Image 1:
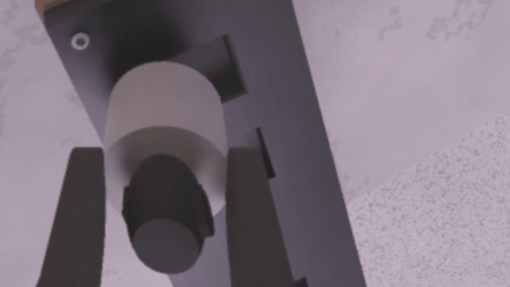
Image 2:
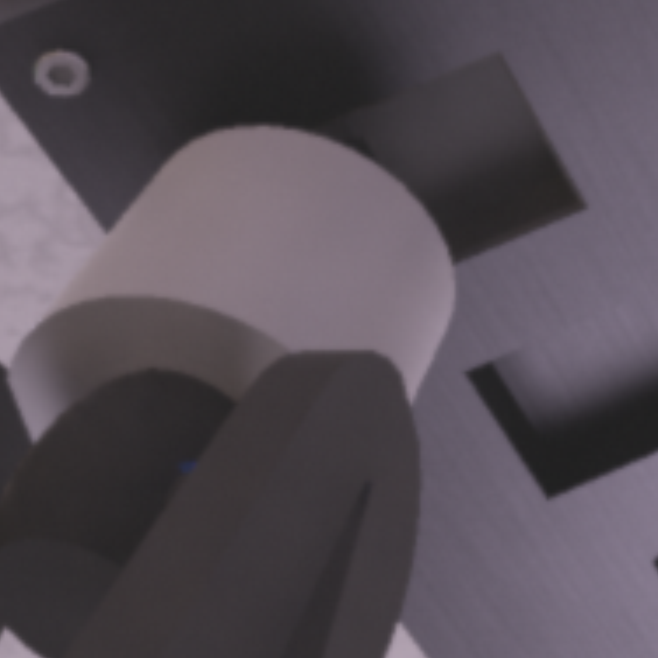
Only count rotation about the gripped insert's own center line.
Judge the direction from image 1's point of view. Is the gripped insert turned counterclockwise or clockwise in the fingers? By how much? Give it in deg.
Counterclockwise, 18 deg
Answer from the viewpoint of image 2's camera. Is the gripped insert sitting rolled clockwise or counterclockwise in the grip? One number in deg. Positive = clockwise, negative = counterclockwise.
-18
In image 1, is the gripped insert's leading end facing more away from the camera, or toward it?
Away
